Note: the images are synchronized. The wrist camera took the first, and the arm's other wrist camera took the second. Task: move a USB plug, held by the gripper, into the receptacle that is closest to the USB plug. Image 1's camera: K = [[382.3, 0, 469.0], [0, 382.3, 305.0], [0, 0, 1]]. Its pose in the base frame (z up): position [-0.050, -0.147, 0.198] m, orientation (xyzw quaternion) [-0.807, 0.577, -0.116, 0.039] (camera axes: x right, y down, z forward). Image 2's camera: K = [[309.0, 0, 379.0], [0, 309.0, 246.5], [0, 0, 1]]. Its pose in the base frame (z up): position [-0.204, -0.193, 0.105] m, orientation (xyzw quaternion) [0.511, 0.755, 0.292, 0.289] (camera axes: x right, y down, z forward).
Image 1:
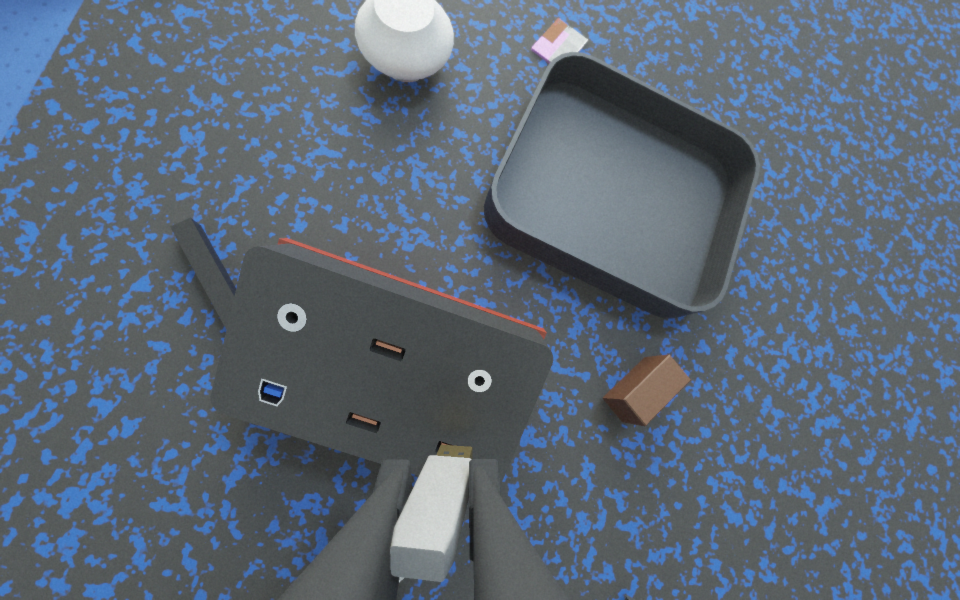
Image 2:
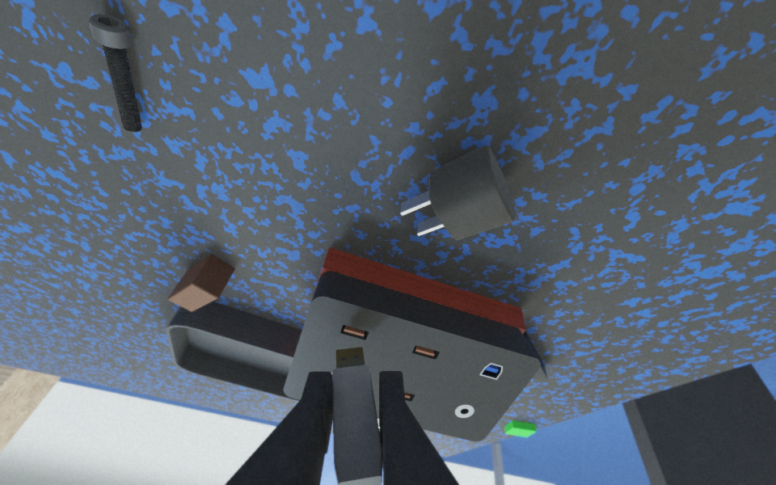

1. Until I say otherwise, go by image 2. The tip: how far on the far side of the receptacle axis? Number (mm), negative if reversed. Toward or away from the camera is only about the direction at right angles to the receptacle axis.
4.9

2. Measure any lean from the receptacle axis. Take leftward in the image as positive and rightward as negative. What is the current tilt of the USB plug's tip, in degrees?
9°

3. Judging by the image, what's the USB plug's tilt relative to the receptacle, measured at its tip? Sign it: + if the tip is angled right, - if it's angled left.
-9°

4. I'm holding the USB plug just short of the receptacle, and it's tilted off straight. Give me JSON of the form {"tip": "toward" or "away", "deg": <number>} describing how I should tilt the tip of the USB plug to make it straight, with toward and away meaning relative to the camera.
{"tip": "away", "deg": 3}

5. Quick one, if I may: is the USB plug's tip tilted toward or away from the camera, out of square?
Toward

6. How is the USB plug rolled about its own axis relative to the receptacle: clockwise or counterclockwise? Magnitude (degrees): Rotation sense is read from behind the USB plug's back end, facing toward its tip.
counterclockwise, 20°

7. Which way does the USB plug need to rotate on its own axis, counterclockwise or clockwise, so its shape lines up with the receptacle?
clockwise
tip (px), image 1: (456, 451)
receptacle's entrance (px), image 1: (452, 451)
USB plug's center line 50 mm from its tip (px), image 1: (420, 555)
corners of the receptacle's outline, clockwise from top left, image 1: (438, 440), (469, 450), (465, 461), (434, 452)
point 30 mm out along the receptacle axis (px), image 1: (448, 506)
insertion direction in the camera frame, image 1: [0.00, -0.21, 0.98]
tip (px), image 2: (349, 351)
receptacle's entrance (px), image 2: (354, 332)
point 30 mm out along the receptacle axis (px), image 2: (349, 385)
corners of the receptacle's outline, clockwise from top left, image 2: (343, 324), (369, 331), (365, 340), (339, 333)
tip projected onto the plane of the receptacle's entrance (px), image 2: (350, 340)
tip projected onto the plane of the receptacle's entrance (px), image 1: (457, 440)
